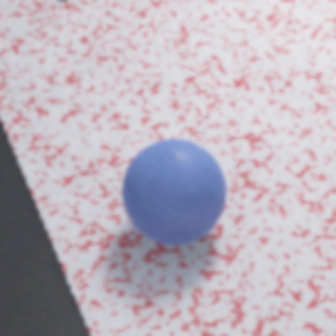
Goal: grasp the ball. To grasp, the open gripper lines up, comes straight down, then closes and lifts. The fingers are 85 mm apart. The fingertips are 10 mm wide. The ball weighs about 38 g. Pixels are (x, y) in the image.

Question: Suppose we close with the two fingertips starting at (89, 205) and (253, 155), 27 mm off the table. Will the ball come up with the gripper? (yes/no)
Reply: yes
